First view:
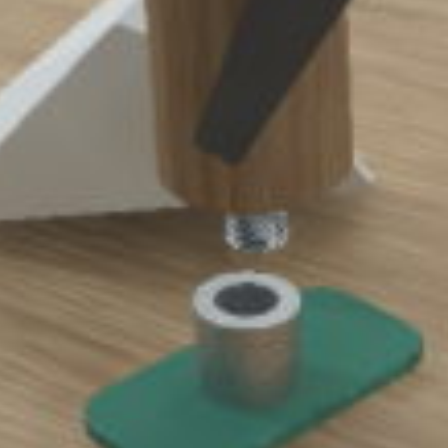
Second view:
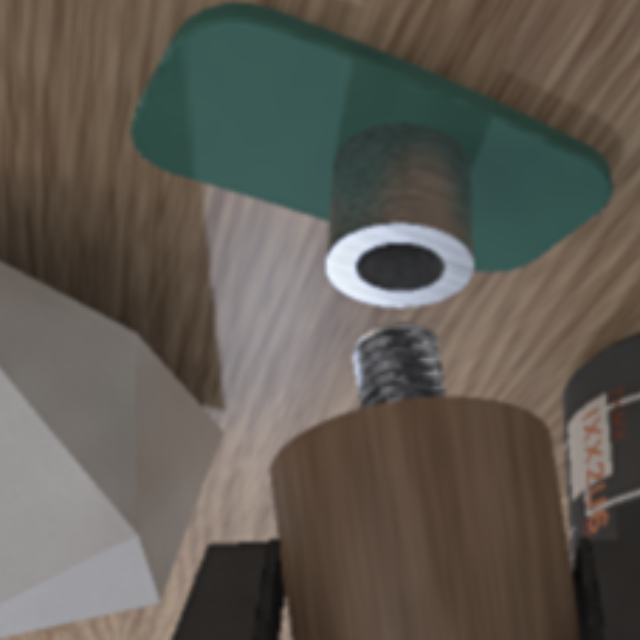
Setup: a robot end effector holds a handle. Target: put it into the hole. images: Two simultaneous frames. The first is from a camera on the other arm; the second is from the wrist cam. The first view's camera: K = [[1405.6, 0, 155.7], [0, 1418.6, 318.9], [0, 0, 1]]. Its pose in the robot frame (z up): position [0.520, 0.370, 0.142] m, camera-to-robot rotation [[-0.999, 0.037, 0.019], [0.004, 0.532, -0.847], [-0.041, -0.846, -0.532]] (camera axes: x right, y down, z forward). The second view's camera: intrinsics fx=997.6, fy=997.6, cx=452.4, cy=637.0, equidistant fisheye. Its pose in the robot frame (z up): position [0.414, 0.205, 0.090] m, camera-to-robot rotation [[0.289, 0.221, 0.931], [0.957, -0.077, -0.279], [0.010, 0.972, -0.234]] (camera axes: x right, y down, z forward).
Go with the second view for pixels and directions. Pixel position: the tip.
[394, 342]

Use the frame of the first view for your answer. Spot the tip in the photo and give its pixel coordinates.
[258, 237]

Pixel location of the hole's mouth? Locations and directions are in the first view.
[246, 299]

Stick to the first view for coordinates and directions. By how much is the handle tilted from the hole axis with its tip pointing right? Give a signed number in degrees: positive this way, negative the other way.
2

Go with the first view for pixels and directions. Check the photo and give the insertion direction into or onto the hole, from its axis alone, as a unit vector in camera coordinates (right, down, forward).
[0.04, 0.85, 0.53]

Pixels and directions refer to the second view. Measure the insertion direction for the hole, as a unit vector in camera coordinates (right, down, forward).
[-0.01, -0.97, 0.23]

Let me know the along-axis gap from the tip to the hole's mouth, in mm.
12 mm

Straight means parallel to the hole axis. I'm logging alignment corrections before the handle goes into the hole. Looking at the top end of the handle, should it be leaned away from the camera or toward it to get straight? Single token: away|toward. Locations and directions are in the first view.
away

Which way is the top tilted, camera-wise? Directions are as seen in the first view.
Toward the camera.

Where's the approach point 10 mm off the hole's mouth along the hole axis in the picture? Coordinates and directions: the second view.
[398, 337]

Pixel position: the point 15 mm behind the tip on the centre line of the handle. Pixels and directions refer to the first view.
[254, 158]

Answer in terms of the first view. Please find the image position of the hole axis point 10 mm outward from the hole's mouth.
[246, 246]

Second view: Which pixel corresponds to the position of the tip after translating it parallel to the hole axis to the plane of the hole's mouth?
[396, 259]

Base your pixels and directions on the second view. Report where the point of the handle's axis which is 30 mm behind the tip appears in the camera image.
[429, 592]

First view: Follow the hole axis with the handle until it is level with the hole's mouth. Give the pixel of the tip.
[258, 299]

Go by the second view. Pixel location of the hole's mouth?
[400, 268]
